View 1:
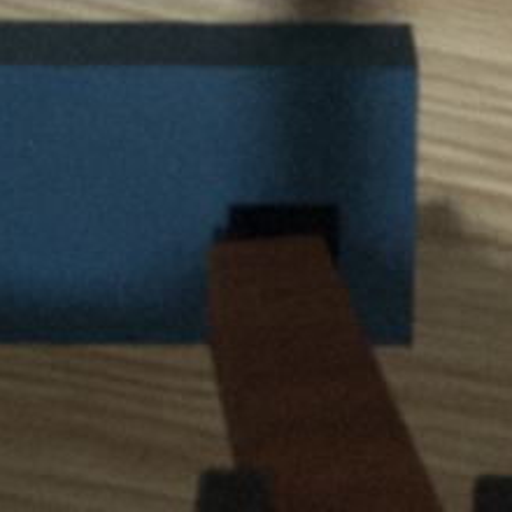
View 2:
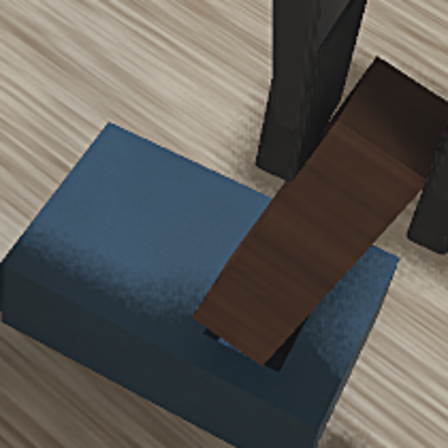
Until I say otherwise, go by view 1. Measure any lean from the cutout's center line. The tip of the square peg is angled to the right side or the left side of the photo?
It is angled to the left side.
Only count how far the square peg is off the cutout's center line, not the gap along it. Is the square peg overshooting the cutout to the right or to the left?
left
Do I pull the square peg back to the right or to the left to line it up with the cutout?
right
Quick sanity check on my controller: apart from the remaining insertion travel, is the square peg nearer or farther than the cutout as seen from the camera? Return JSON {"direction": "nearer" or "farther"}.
{"direction": "farther"}
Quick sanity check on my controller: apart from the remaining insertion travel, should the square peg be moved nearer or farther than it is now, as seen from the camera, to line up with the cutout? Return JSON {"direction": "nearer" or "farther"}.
{"direction": "nearer"}
